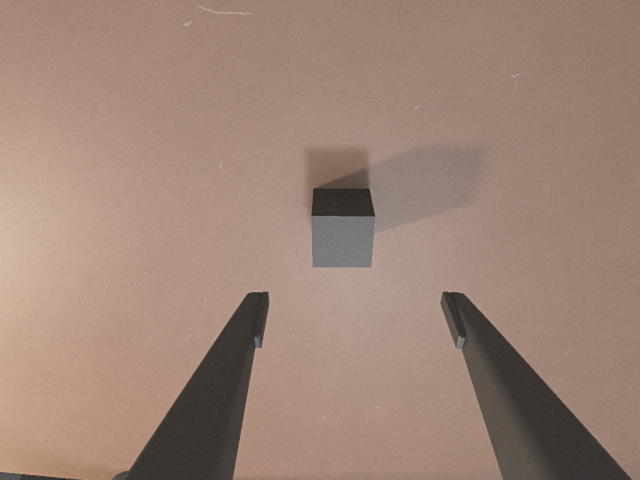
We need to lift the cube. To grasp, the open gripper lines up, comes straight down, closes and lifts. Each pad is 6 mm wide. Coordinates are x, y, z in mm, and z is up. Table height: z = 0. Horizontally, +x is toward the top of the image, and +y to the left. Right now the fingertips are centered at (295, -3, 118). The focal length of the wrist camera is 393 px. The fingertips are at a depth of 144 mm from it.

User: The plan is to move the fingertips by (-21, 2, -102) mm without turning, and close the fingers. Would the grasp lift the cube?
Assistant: Yes

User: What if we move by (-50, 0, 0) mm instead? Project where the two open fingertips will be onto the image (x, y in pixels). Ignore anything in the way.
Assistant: (277, 383) and (421, 384)

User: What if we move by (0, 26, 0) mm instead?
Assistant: (199, 296) and (369, 296)
